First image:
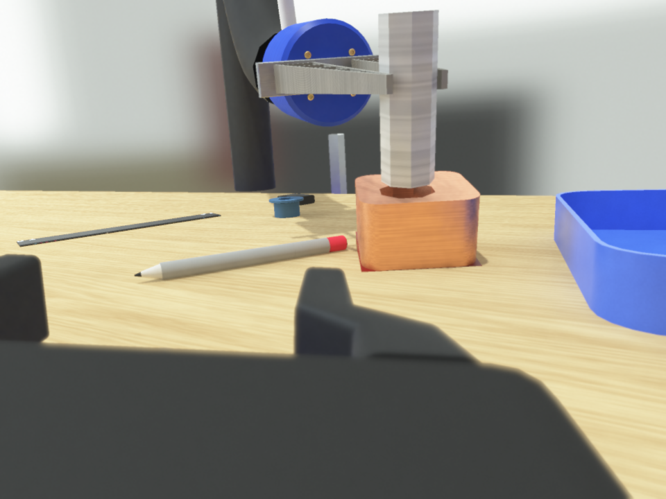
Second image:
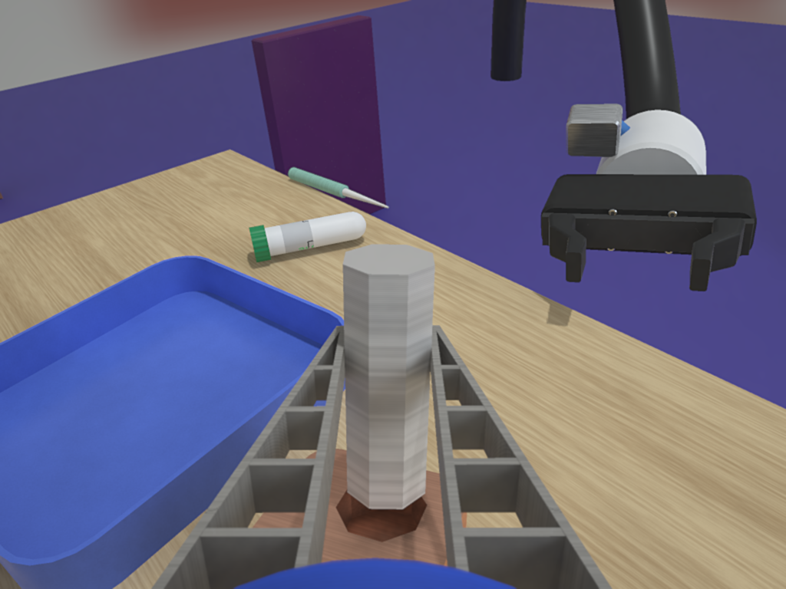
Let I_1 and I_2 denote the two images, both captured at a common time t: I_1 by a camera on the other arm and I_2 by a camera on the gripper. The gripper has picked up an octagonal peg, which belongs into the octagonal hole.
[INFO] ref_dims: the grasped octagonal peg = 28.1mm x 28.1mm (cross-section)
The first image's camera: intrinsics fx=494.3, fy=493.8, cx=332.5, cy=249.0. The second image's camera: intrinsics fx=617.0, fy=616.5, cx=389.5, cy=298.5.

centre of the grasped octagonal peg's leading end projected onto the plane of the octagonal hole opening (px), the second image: [386, 497]
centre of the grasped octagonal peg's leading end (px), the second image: [386, 481]
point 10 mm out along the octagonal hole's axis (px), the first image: [406, 173]
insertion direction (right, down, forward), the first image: [0.05, 0.92, 0.38]
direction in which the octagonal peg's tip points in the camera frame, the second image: [-0.01, 0.92, 0.40]

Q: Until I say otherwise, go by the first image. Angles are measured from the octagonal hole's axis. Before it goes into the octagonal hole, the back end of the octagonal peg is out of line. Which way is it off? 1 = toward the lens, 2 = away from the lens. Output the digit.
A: 1

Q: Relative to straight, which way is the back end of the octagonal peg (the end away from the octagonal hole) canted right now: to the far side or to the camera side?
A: Camera side
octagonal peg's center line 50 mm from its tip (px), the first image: [408, 89]
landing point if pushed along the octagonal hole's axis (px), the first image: [407, 192]
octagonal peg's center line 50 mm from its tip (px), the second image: [387, 363]
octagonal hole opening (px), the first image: [406, 190]

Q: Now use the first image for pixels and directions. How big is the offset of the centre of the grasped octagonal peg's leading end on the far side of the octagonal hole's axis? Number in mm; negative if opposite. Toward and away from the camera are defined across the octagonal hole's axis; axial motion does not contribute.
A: -4.8

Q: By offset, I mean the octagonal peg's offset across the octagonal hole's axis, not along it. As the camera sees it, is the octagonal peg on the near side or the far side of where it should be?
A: the near side
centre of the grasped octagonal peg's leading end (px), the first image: [407, 180]
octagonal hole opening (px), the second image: [381, 506]
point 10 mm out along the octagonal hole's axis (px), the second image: [381, 485]
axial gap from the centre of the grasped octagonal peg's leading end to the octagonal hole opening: 7.6 mm
